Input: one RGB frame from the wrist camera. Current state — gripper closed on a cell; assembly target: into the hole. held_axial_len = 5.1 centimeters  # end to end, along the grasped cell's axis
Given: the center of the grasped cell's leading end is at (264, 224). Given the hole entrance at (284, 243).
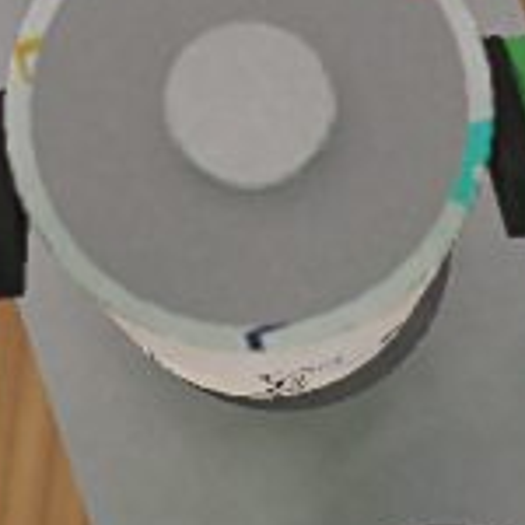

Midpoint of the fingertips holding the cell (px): (249, 93)
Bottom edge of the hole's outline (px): (282, 411)
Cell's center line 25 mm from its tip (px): (258, 176)
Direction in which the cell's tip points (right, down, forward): [-0.07, 0.18, 0.98]
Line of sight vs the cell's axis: 7°
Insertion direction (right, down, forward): [-0.07, 0.18, 0.98]
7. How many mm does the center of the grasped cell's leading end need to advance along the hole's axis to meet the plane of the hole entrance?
Unclear when looking along the axis: roughly 11 to 30 mm. A look from the side would settle it.
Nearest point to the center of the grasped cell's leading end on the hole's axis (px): (283, 220)
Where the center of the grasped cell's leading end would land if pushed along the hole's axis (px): (266, 246)
